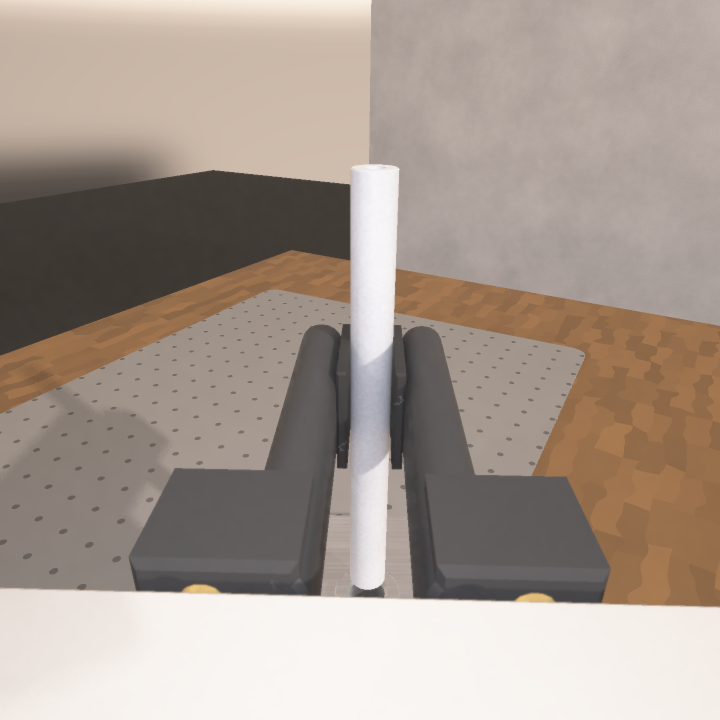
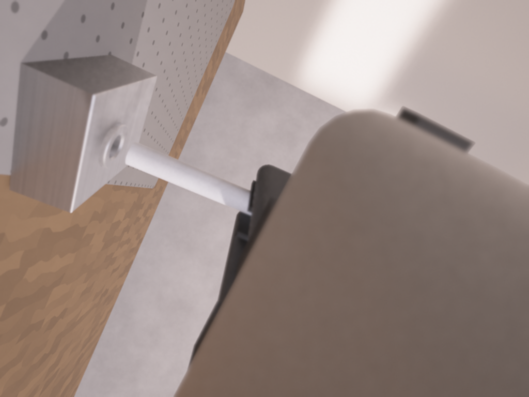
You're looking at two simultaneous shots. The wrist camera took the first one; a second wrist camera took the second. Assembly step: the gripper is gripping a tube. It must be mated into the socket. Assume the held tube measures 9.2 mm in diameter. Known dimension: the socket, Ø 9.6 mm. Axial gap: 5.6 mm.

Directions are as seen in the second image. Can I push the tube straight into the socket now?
Yes. It's lined up and straight, so guide it straight in.
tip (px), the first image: (367, 575)
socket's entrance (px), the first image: (367, 591)
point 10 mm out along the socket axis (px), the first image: (367, 563)
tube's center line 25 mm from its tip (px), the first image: (368, 501)
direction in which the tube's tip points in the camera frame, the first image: [-0.01, 0.90, 0.43]
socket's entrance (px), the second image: (116, 147)
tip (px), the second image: (131, 153)
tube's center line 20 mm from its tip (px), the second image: (181, 174)
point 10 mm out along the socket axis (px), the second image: (142, 157)
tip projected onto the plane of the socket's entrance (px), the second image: (116, 146)
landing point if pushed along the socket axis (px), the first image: (367, 591)
